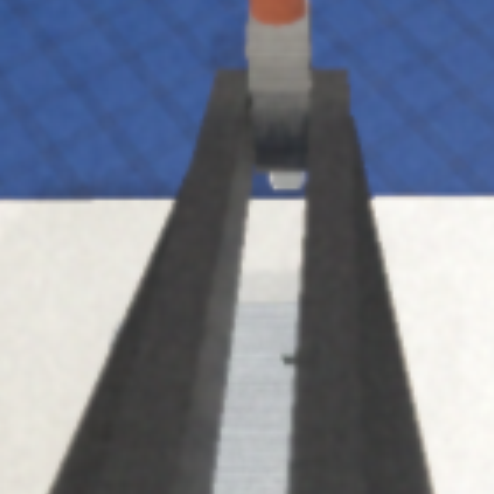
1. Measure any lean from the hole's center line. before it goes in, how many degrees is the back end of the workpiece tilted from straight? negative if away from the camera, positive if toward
-3.0°
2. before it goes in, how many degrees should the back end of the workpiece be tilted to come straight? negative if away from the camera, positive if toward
+3.0°
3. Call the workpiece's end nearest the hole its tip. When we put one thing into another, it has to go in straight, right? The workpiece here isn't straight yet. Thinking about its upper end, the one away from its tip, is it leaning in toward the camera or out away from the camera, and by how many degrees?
Out away from the camera, 3.0 degrees.
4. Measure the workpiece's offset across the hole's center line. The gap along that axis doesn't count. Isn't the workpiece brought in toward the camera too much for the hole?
Yes
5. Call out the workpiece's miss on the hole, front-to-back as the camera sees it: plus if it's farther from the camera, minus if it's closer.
-7 mm
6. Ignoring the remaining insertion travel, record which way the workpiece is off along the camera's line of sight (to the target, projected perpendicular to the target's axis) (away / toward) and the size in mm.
Toward, 7 mm
